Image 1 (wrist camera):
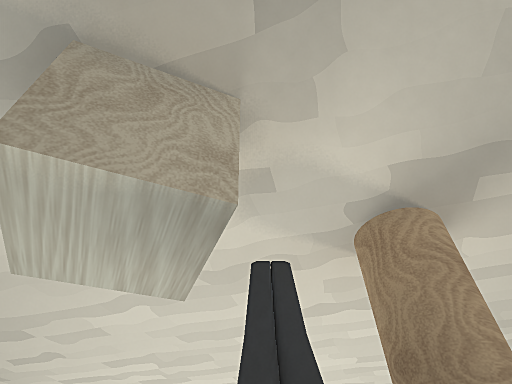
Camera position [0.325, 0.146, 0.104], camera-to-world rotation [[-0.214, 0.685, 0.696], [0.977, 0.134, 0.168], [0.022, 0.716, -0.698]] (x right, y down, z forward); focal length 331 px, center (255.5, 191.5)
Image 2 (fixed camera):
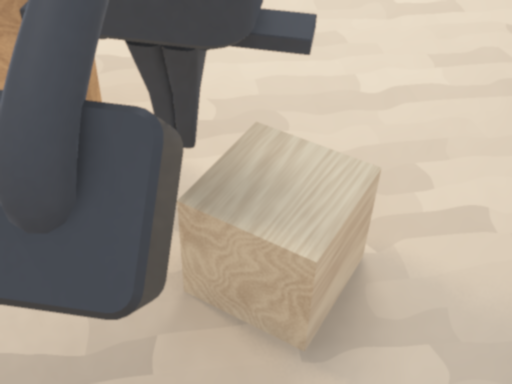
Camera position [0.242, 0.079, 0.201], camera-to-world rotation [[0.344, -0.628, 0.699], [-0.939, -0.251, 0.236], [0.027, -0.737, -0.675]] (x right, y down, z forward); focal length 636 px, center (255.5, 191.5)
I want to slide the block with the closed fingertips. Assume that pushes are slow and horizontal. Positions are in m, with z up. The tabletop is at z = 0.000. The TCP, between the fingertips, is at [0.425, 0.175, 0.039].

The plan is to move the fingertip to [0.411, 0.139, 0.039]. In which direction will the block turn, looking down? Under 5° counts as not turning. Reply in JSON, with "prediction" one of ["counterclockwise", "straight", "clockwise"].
{"prediction": "straight"}
